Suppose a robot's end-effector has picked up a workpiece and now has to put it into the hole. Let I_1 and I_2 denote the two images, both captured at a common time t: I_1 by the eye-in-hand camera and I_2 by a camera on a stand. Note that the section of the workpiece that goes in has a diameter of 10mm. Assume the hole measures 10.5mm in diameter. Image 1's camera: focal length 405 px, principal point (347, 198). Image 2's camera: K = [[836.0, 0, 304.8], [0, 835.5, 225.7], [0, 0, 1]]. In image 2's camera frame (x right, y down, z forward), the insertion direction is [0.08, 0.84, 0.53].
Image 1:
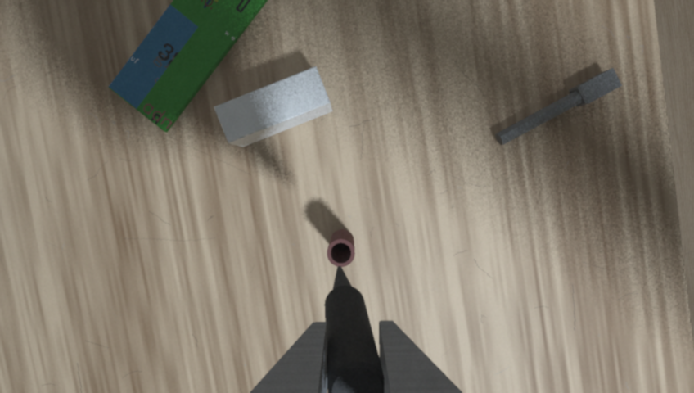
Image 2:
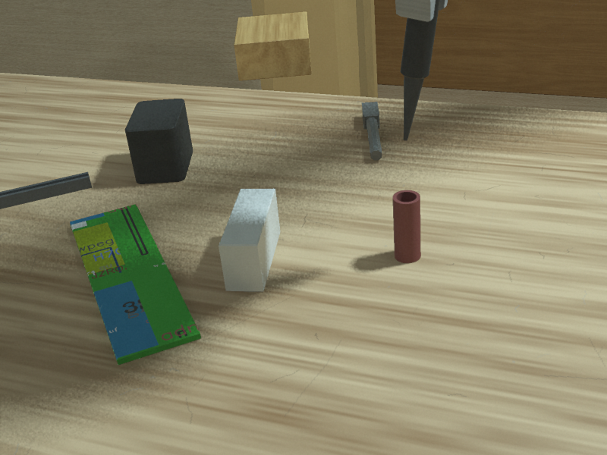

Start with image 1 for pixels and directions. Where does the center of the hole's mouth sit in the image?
(340, 253)

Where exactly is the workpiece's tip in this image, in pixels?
(339, 268)

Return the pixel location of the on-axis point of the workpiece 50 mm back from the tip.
(347, 325)

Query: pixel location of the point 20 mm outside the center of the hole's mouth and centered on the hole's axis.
(339, 261)

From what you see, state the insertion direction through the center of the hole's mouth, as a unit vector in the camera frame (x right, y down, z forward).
[0.00, -0.06, 1.00]

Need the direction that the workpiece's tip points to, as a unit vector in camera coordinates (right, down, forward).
[-0.07, -0.18, 0.98]

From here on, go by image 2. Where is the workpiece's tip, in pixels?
(405, 139)

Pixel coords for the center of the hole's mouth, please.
(406, 196)

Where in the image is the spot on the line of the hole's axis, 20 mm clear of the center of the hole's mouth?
(405, 162)

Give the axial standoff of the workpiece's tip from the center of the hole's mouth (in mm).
32.7 mm

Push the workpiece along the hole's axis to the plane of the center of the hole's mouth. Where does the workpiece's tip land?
(406, 196)

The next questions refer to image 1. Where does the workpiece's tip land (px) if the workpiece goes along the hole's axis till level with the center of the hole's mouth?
(341, 253)

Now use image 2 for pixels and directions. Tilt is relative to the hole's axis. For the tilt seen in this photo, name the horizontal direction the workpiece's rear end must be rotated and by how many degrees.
Left, 8.1°

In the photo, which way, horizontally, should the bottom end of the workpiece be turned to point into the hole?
Right

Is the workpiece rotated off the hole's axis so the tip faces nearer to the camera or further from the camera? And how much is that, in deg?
nearer, 1.2°

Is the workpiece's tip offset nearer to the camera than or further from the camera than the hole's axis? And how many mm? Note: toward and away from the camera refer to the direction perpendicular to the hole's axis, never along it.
0.0 mm

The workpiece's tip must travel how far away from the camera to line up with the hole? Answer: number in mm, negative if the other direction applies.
0.0

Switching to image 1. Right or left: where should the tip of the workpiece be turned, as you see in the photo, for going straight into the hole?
right

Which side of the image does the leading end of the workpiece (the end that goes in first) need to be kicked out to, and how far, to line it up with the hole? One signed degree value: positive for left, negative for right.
-4.3°

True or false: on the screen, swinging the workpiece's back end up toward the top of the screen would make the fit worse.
False

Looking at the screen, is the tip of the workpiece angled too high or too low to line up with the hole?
Too high
